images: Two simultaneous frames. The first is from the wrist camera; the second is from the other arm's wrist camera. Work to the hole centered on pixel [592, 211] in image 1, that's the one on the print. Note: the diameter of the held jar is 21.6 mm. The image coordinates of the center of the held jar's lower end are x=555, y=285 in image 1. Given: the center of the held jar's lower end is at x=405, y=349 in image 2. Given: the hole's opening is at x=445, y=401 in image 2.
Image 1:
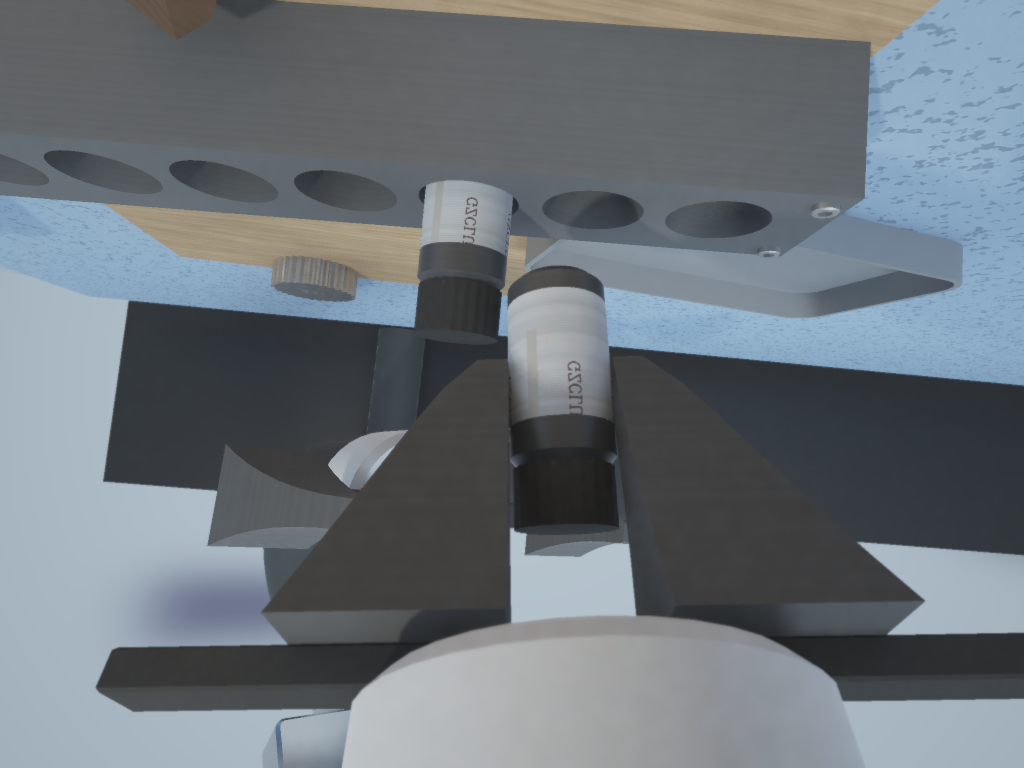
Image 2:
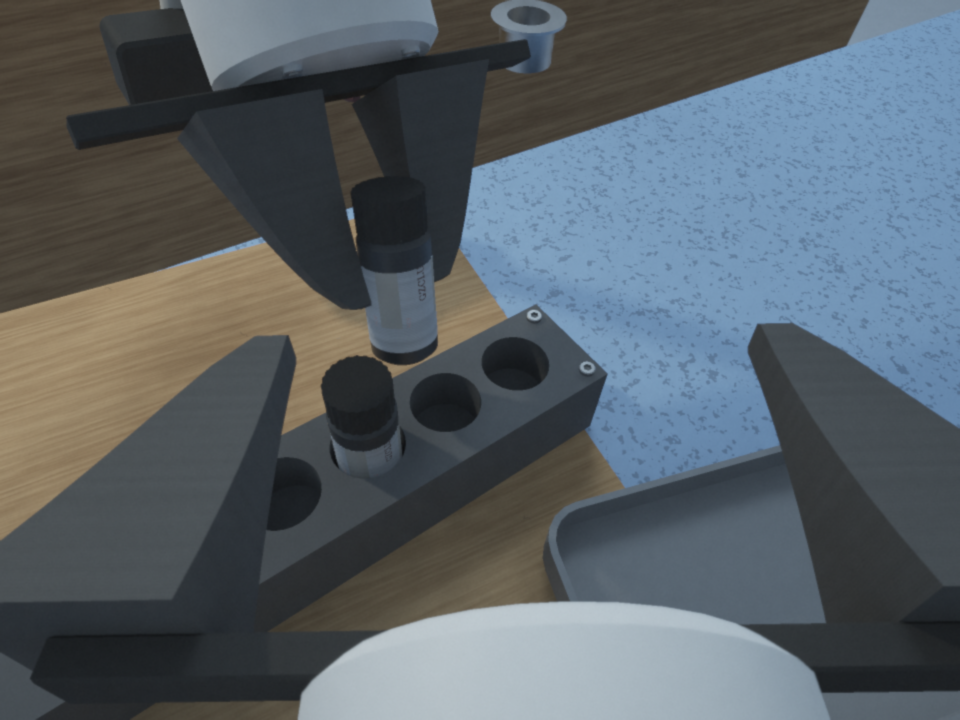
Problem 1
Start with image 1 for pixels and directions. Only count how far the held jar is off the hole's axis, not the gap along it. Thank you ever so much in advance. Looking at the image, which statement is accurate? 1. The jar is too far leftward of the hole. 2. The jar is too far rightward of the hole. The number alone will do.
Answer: 1
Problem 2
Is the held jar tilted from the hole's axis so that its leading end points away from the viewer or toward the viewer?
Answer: away
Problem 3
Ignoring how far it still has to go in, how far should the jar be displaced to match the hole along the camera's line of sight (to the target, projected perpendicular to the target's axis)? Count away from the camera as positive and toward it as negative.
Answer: +12.0 mm
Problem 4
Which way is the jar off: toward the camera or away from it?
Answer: Toward the camera, 12.0 mm.
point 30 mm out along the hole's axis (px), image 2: x=445, y=346
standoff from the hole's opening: 22.3 mm
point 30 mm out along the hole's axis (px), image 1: x=583, y=330
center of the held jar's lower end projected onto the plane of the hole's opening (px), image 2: x=408, y=389
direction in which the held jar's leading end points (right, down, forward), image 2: [0.03, 0.81, 0.58]
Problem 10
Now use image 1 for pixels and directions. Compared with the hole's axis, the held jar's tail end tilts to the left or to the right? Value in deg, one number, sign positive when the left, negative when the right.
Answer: -7
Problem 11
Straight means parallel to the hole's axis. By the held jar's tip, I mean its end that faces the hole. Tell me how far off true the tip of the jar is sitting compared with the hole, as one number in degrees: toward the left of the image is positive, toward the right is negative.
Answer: 7°
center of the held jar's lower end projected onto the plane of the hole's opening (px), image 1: x=562, y=190
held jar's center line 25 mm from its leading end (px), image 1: x=559, y=390
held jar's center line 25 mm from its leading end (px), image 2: x=398, y=281
